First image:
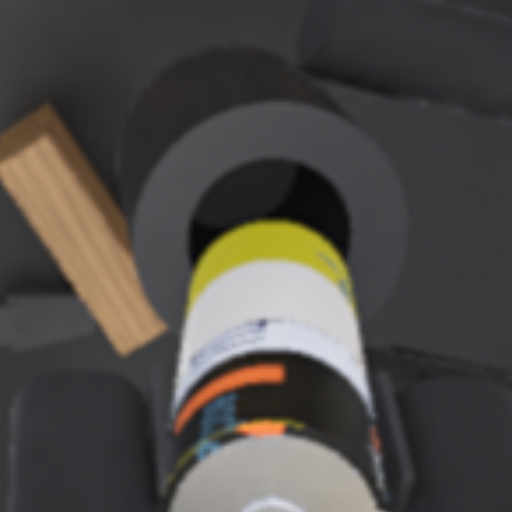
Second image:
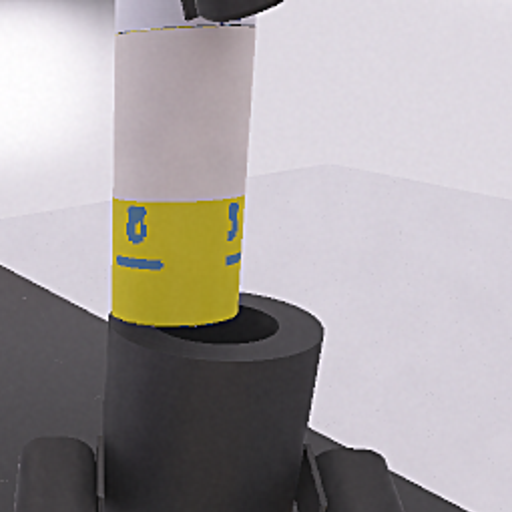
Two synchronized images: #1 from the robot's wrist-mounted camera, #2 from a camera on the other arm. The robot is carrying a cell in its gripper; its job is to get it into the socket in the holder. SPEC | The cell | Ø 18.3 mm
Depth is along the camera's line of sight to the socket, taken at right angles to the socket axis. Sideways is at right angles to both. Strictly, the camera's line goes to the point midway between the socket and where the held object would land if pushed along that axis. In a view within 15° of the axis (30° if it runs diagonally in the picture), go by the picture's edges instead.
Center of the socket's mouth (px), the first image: [269, 238]
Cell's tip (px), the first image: [269, 297]
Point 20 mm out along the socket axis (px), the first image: [293, 286]
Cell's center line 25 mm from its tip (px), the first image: [270, 367]
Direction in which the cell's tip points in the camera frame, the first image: [0.19, -0.36, 0.91]
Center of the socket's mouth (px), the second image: [214, 321]
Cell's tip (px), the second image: [173, 313]
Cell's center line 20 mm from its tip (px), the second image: [179, 171]
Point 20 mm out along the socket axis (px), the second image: [229, 184]
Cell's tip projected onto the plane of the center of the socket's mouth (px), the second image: [172, 325]
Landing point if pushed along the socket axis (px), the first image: [267, 293]
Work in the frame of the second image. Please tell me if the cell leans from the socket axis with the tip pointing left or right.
Right
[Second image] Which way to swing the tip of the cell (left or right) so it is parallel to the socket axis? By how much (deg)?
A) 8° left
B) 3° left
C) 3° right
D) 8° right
B
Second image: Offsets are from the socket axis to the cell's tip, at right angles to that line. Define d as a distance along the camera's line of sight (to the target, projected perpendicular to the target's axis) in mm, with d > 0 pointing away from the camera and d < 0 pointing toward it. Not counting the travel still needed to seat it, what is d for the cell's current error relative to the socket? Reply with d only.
-2.8
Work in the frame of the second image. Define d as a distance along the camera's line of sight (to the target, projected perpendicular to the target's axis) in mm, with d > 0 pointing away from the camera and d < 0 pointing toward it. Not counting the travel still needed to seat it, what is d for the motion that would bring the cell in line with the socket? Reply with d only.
2.8
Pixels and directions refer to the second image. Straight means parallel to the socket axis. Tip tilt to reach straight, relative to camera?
6° away from the camera.
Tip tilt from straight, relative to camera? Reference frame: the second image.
6° toward the camera.
